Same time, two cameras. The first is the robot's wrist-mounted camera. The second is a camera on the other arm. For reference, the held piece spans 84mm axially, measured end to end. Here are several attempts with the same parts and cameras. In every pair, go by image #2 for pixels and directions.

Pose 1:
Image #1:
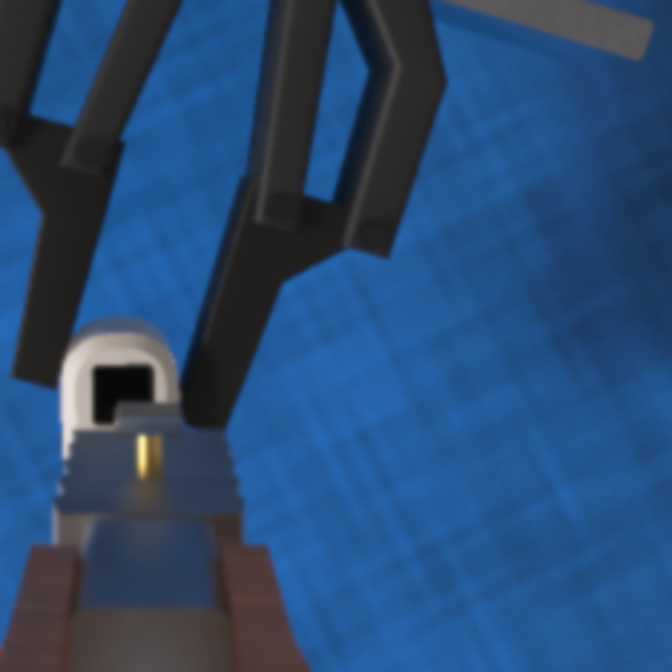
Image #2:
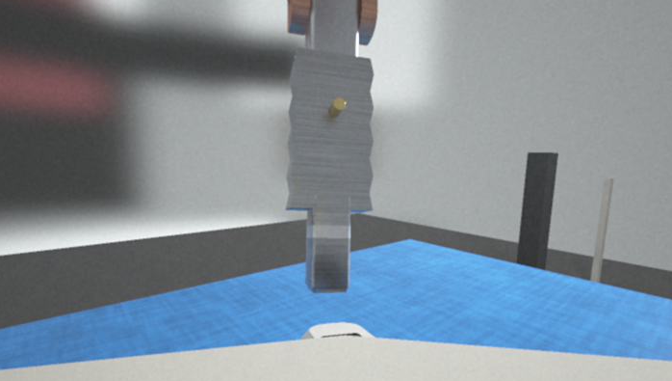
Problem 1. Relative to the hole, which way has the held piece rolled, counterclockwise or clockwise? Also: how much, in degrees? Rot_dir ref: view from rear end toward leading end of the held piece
1° clockwise
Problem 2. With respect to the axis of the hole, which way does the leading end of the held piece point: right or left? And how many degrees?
2° left
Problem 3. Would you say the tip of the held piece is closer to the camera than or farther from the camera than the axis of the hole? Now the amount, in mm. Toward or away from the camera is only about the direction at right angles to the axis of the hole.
2 mm farther
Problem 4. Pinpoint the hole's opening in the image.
[345, 340]

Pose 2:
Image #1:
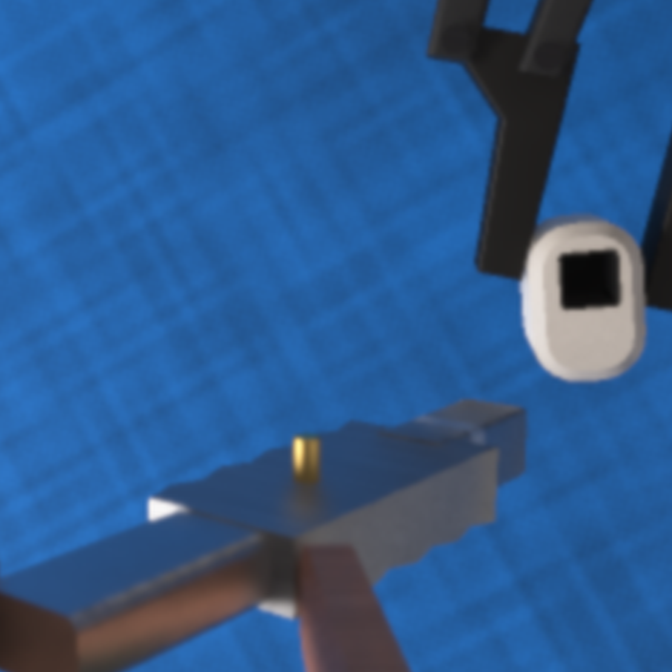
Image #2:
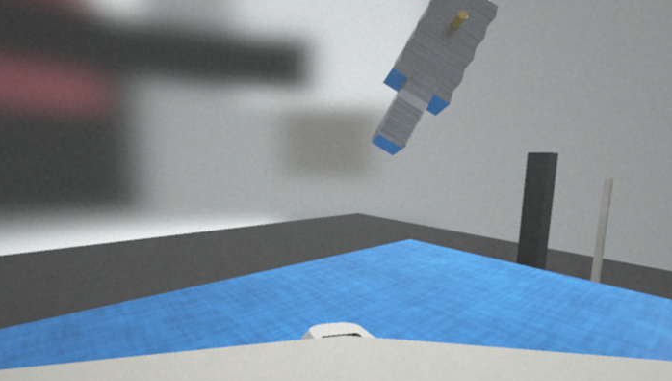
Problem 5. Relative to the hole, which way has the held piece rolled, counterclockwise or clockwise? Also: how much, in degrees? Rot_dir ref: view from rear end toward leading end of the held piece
6° clockwise
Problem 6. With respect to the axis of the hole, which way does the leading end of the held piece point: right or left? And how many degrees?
29° left
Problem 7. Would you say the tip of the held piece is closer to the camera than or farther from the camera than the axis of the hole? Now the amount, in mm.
19 mm farther
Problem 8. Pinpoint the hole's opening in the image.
[345, 340]

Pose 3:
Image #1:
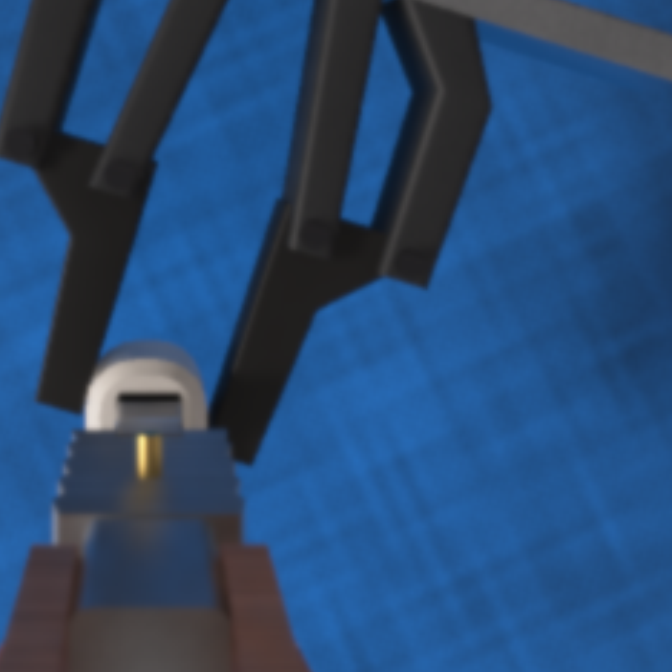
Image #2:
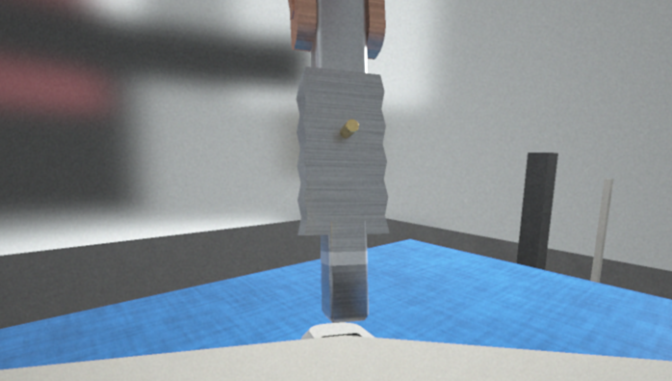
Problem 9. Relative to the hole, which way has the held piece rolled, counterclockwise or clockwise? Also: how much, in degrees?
0°
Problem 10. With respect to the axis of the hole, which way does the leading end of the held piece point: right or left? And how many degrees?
0°
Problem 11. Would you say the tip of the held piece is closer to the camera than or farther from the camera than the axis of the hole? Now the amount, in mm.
0 mm
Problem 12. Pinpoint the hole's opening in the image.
[345, 340]
